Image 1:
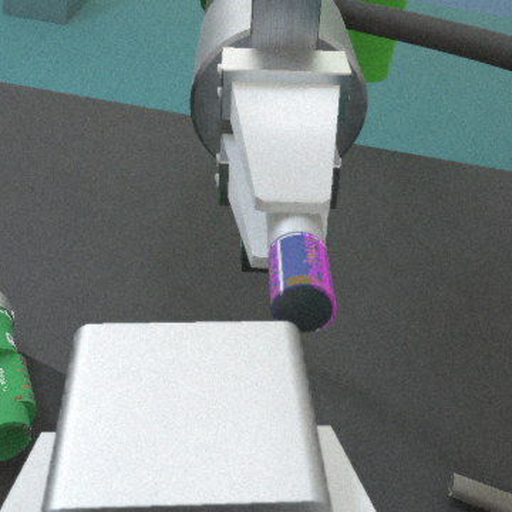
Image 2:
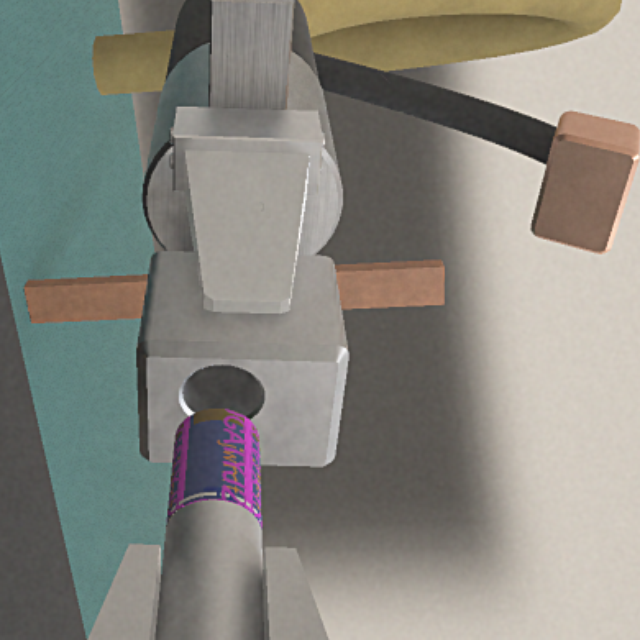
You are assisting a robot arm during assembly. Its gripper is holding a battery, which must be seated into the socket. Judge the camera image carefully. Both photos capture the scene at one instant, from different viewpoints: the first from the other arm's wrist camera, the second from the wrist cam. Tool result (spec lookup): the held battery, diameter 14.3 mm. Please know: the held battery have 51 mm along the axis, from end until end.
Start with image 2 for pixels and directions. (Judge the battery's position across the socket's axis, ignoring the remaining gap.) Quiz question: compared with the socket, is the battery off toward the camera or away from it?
Toward it

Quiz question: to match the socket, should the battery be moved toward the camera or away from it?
Away from it

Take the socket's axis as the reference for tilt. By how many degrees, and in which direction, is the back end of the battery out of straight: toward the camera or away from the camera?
4°, toward the camera

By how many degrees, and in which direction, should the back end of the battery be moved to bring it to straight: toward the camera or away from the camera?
4°, away from the camera

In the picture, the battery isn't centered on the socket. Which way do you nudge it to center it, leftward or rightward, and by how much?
Rightward, 0.7 mm

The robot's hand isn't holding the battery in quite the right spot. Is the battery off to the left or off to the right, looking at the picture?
It's off to the left.

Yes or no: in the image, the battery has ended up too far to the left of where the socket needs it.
Yes
